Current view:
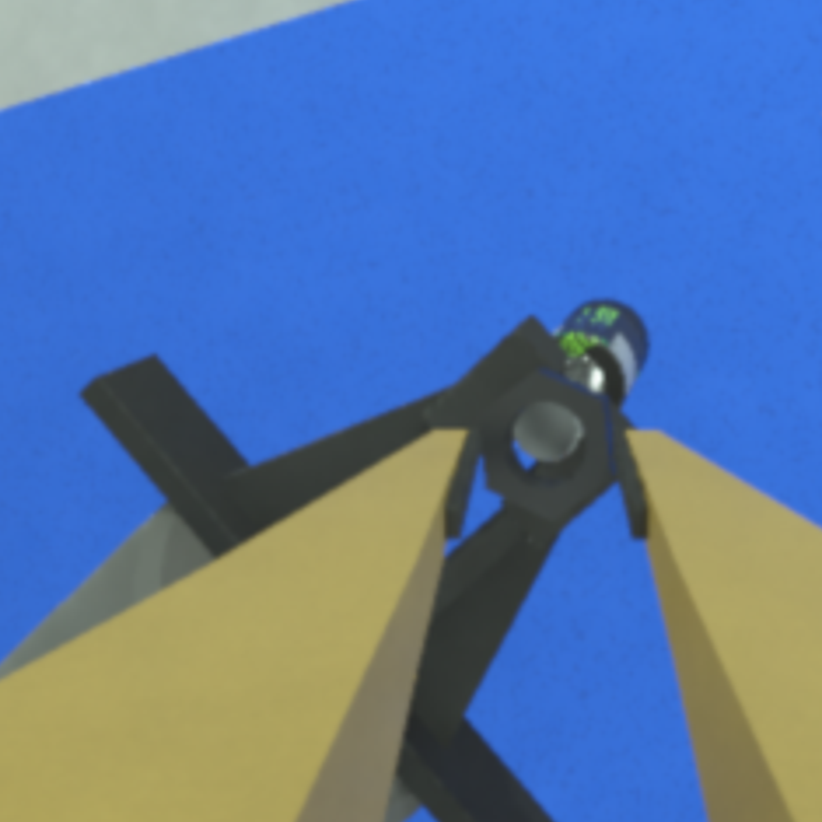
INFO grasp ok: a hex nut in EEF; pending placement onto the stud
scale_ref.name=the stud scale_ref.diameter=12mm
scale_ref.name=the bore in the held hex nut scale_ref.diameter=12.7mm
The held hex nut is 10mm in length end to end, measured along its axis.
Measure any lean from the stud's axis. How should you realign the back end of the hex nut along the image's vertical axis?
Tilt it down
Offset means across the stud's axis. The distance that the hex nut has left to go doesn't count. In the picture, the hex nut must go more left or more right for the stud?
More left
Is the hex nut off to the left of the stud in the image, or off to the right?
It's off to the right.
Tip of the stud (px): [544, 427]
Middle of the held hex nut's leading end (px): [552, 437]
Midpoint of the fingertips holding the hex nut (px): [546, 441]
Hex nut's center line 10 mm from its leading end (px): [544, 445]
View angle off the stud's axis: 21°
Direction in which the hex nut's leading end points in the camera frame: [0.13, 0.14, 0.98]
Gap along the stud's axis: 5.6 mm
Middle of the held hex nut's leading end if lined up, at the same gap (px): [537, 438]
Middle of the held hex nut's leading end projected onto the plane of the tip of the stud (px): [559, 427]
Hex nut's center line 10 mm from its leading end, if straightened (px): [538, 458]
